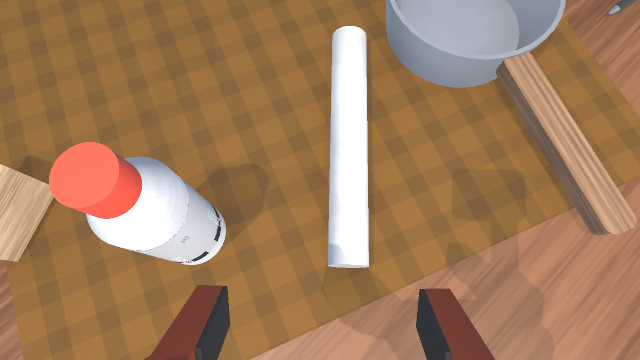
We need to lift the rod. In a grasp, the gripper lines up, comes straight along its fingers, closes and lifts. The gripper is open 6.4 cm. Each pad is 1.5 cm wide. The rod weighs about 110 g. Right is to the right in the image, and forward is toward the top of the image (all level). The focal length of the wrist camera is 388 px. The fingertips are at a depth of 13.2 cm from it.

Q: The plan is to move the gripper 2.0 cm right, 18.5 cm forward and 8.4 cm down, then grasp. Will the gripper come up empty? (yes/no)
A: yes

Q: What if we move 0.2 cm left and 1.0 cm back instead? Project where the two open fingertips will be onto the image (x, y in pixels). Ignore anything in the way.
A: [222, 335] and [414, 338]

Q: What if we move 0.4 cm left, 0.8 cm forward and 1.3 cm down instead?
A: [227, 281] and [396, 284]

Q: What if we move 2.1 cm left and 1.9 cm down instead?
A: [186, 304] and [351, 306]

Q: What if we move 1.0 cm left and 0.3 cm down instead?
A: [201, 305] and [385, 308]

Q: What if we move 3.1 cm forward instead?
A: [235, 216] and [411, 218]

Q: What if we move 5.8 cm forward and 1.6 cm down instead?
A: [247, 161] and [398, 162]

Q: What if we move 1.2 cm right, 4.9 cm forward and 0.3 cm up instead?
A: [269, 165] and [442, 167]
